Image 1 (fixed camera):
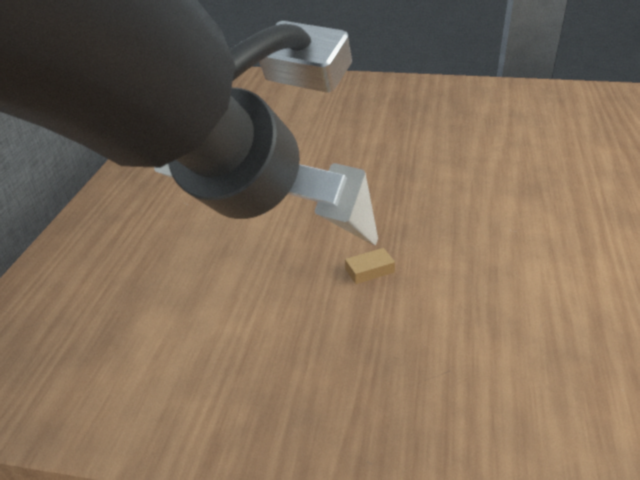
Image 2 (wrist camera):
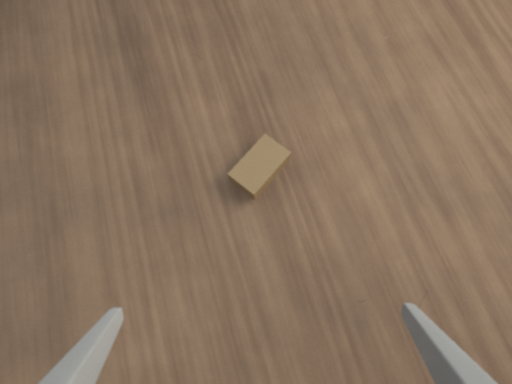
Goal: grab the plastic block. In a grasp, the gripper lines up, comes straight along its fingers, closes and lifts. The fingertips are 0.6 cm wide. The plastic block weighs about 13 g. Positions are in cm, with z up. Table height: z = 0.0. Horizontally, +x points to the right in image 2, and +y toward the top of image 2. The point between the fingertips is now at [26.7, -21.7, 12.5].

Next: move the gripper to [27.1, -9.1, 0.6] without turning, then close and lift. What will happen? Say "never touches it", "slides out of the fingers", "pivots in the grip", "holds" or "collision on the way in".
slides out of the fingers
